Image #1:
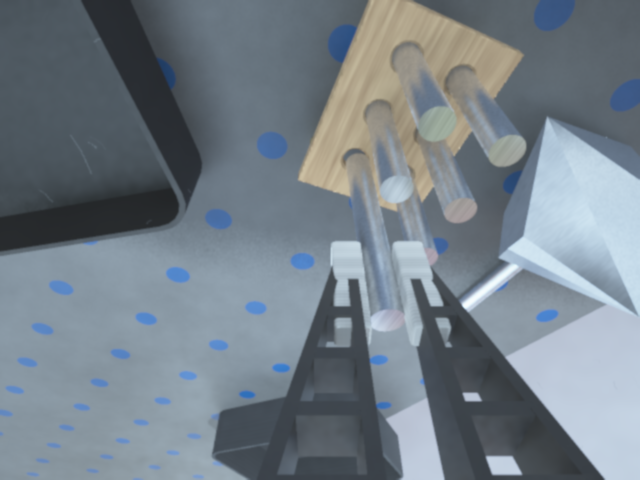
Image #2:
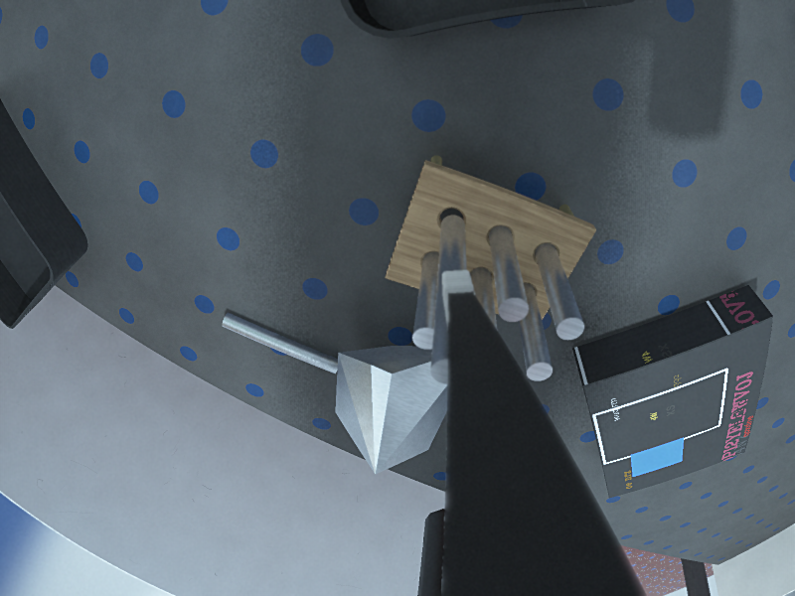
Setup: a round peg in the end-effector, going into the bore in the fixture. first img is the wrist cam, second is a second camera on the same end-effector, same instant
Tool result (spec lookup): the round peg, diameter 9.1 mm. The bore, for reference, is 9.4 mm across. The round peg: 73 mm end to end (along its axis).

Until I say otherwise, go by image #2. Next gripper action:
Shift the round peg 1 mm left and 1 mm towards the camera. Then guide it straight in.
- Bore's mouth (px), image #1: (354, 160)
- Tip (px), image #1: (357, 163)
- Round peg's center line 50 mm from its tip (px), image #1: (375, 255)
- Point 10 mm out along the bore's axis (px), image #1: (356, 174)
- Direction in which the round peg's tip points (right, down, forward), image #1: [-0.03, -0.68, 0.74]
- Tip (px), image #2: (453, 225)
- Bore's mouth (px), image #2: (451, 220)
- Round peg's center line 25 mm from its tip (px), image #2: (452, 261)
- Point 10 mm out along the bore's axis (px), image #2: (451, 232)
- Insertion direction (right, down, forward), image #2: [0.12, -0.59, 0.80]
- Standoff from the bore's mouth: 3 mm
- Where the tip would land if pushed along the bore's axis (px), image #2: (453, 222)
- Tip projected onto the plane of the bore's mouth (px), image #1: (357, 159)
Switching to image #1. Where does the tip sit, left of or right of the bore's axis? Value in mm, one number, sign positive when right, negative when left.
1
